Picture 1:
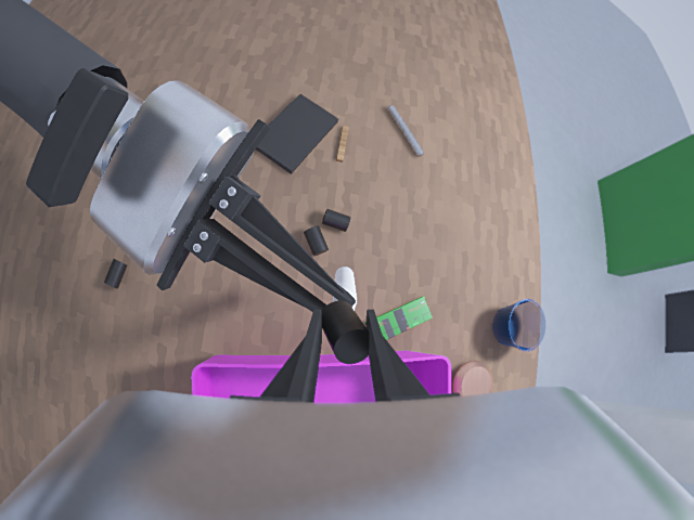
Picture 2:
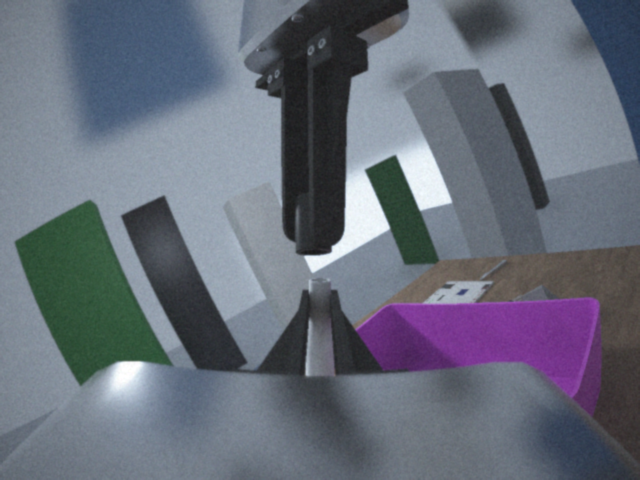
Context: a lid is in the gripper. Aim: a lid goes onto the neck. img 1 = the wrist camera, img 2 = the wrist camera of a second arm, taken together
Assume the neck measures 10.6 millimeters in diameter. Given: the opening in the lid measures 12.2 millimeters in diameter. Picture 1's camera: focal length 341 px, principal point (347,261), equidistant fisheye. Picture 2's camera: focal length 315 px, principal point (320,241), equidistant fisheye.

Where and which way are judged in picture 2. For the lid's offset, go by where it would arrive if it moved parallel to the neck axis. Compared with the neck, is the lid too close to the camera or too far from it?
Too close

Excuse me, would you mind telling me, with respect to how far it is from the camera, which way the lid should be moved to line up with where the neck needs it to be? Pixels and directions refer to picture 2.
Farther from the camera

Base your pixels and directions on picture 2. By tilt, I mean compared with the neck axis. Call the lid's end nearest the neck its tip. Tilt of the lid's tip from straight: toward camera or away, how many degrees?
Toward, 19°

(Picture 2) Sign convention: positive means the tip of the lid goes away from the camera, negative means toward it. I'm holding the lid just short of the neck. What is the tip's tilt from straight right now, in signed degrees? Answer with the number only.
-19

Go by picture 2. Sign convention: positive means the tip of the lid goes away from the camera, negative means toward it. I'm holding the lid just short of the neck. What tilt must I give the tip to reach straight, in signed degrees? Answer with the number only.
19

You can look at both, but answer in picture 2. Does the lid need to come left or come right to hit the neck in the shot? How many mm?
Right, 2.8 mm

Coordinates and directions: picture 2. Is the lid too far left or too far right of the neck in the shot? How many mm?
Left, 2.8 mm
